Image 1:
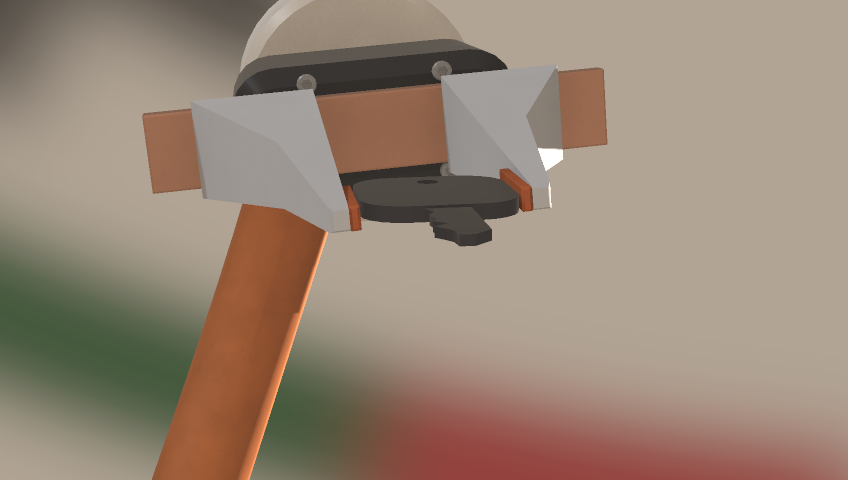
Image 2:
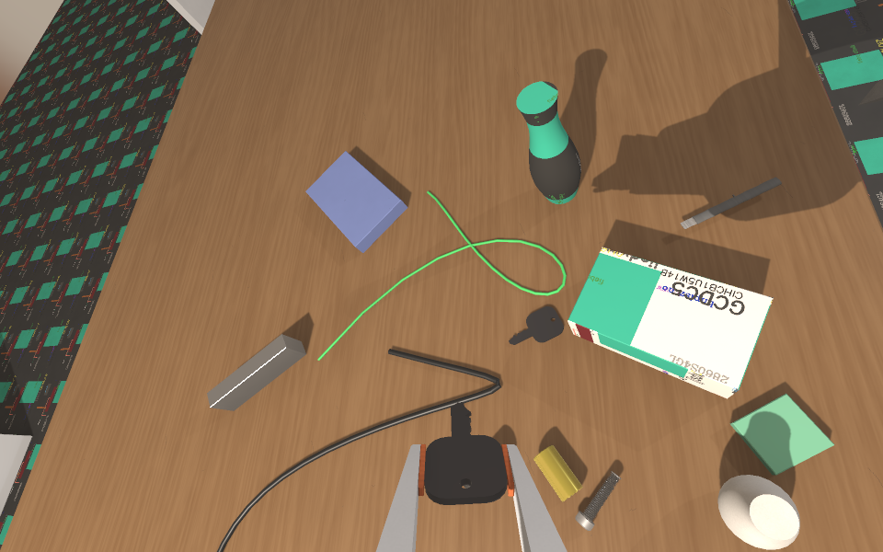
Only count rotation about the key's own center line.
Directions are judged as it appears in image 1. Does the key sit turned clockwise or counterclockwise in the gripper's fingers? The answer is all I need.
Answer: Clockwise

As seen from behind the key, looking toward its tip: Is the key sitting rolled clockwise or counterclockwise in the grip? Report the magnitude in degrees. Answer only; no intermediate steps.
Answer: Counterclockwise, 4 degrees
